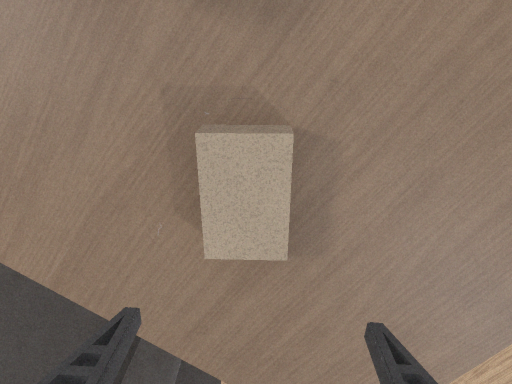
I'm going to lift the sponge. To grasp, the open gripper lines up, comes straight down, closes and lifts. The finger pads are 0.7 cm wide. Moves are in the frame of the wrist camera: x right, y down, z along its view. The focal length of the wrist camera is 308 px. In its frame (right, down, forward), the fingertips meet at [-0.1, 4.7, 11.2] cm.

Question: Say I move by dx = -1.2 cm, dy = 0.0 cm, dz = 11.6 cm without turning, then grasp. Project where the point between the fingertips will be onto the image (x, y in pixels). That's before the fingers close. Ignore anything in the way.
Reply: [237, 256]

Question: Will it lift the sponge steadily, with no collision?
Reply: No

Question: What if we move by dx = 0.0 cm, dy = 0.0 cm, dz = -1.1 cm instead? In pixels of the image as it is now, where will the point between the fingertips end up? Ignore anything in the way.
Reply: [252, 336]

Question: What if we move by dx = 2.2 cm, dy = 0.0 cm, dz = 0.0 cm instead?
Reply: [311, 322]
